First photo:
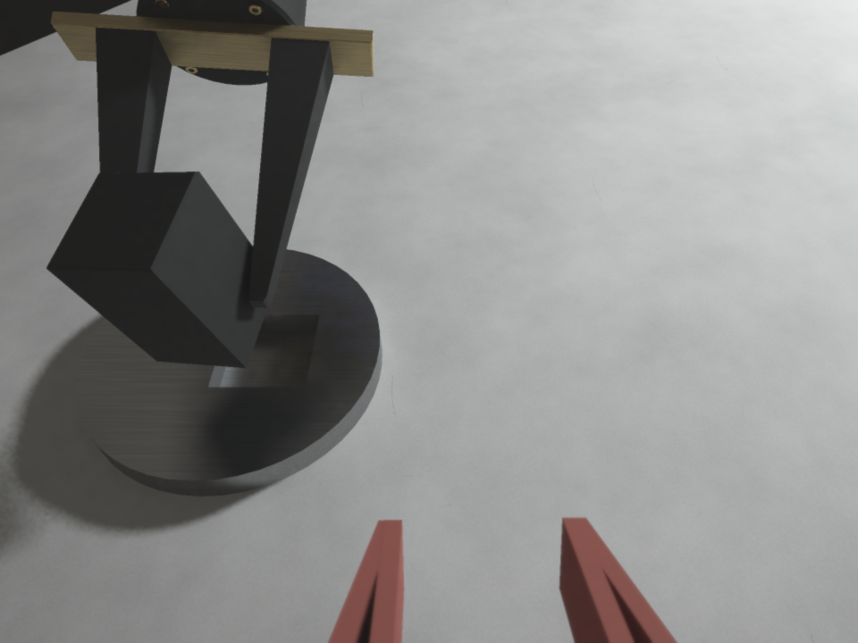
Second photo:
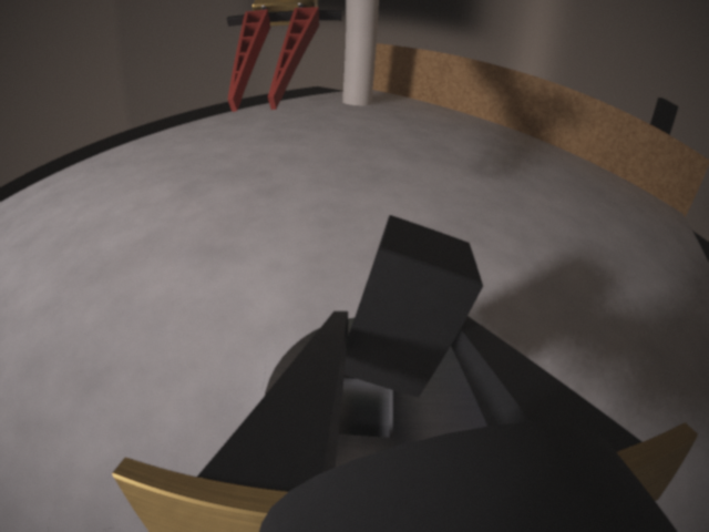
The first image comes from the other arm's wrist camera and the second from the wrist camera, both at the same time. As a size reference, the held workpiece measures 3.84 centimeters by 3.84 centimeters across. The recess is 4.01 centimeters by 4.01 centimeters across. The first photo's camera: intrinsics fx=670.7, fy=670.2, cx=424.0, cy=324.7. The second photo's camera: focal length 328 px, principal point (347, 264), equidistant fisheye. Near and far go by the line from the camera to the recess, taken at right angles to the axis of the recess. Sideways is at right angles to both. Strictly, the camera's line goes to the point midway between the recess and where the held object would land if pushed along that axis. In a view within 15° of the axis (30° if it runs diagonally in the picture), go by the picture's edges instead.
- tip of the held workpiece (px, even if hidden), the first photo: (218, 321)
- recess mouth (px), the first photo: (266, 349)
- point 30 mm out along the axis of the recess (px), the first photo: (249, 300)
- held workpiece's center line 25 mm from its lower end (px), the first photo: (185, 284)
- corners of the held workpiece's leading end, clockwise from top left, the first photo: (194, 280), (275, 282), (246, 367), (160, 360)
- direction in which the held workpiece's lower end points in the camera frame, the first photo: [0.22, 0.51, 0.83]
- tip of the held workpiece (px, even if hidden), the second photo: (382, 357)
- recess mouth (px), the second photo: (355, 400)
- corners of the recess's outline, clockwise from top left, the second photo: (322, 366), (392, 372), (392, 437), (312, 431)
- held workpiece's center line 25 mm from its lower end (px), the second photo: (400, 318)
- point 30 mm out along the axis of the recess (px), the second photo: (360, 371)
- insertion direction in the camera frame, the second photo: [-0.06, 0.77, 0.63]
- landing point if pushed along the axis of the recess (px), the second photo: (375, 386)
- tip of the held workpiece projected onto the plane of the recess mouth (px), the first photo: (237, 367)

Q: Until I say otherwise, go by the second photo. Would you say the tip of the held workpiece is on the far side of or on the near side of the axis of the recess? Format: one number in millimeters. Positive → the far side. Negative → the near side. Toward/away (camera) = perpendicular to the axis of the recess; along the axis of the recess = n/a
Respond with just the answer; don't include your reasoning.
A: 11.4

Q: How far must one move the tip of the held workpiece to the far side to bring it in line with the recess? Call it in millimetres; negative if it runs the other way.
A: -11.4

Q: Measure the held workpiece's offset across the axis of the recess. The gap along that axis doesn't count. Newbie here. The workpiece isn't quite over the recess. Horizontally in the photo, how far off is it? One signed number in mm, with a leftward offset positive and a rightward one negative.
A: -8.6 mm

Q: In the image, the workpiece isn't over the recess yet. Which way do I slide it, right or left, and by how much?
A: Left, 8.6 mm

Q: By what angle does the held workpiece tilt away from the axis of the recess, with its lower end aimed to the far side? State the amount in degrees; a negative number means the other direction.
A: -12

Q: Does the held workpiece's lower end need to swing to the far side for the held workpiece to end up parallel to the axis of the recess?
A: yes

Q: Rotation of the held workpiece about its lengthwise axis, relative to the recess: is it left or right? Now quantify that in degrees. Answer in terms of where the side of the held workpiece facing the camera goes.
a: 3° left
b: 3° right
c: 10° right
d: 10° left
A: d

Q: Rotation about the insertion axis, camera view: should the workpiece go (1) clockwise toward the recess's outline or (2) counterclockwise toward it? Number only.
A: 2

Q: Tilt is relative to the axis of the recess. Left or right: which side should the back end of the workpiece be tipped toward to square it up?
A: Left

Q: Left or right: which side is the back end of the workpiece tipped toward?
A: Right

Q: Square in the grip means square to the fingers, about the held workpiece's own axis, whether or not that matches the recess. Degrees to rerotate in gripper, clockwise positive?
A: -10°

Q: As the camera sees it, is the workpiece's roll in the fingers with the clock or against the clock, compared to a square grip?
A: with the clock

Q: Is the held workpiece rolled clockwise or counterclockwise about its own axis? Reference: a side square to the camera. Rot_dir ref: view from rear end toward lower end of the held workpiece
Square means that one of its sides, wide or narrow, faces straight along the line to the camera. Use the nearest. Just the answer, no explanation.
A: counterclockwise

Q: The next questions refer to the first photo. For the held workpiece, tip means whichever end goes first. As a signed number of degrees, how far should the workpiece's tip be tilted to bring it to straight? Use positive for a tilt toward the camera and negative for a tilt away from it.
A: +5°
